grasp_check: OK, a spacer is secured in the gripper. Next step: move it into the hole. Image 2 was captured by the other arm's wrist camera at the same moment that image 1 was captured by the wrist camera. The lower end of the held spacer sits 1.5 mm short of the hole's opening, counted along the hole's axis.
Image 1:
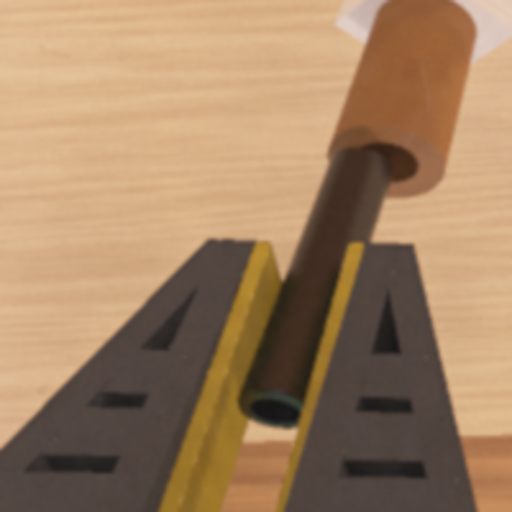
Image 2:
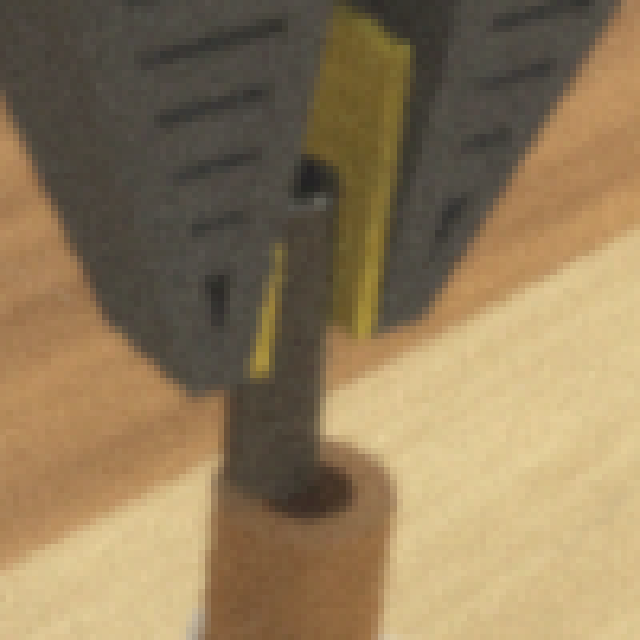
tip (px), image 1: (361, 167)
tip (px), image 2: (270, 468)
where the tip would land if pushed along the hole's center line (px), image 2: (268, 487)
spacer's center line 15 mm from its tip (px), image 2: (282, 265)
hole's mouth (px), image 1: (386, 162)
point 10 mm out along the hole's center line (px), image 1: (356, 263)
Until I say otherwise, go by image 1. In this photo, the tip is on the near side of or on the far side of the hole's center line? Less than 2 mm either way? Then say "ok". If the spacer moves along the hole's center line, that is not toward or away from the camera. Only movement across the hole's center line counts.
ok
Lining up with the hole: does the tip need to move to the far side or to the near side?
far side
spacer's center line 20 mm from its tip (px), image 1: (280, 396)
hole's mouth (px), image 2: (304, 488)
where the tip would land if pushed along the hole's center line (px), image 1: (365, 153)
